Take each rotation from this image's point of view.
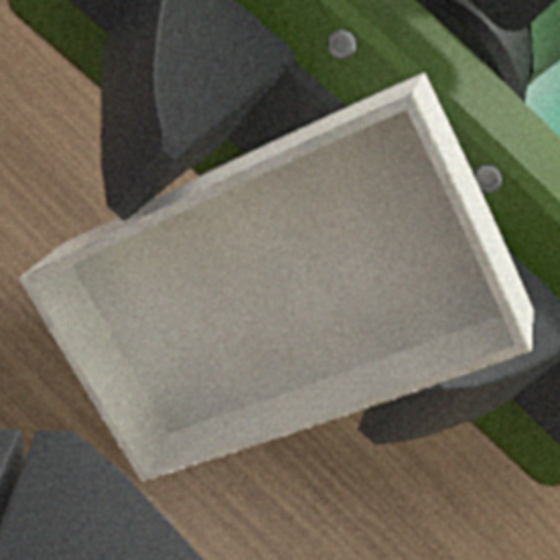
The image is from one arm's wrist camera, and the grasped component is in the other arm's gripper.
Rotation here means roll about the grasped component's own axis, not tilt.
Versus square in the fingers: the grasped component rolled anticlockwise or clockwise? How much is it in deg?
Clockwise, 21.9°
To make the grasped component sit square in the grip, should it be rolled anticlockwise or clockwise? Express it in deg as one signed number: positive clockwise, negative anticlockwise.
-21.9
